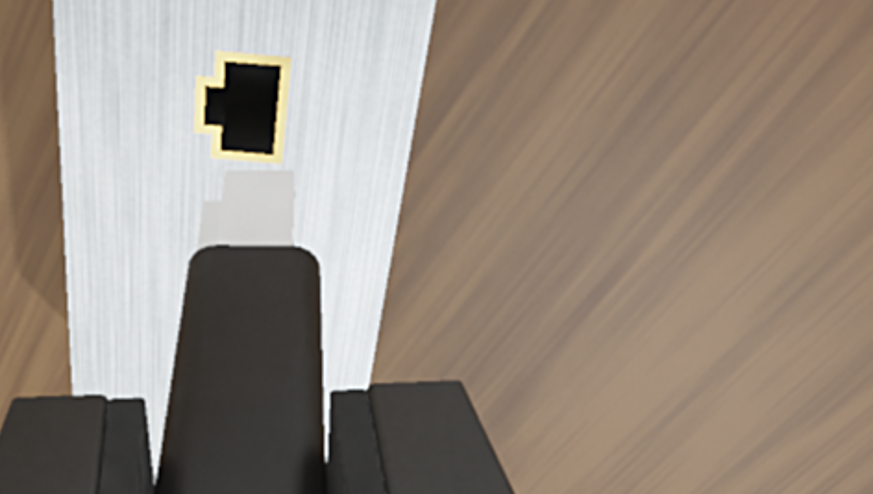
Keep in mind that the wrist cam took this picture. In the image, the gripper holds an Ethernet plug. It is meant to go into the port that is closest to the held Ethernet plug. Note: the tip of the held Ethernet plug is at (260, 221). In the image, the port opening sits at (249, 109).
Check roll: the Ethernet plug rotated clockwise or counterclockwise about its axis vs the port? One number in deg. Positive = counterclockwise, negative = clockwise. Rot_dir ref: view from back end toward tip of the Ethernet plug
5

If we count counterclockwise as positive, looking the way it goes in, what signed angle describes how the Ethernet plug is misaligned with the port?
5°

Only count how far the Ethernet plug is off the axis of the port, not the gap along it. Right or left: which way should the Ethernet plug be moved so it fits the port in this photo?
left

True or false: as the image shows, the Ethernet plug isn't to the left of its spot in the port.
True
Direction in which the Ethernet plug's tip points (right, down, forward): [0.04, -0.63, 0.77]
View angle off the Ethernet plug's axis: 32°

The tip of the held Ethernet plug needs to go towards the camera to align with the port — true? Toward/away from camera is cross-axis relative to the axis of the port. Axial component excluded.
No

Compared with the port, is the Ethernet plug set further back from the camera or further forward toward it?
Further forward

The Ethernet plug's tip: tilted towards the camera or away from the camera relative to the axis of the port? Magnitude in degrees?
1° towards
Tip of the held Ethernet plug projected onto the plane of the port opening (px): (273, 96)

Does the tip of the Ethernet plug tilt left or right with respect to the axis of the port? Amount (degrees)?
1° left
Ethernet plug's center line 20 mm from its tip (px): (253, 347)
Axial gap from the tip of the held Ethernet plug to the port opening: 29.4 mm
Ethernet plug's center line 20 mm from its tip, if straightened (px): (247, 343)
